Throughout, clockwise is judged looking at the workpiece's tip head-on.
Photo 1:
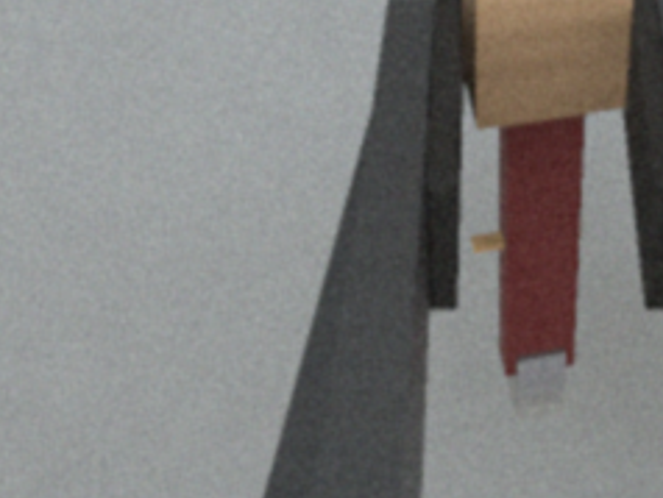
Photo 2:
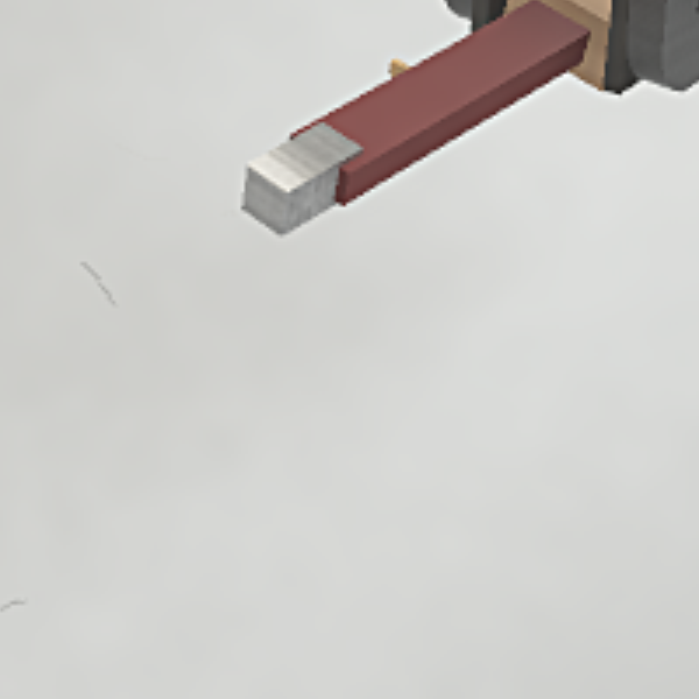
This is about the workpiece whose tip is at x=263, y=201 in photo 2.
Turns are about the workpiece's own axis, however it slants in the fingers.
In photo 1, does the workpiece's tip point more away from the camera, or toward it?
Away

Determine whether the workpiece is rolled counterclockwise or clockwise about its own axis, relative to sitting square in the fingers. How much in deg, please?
Clockwise, 11°
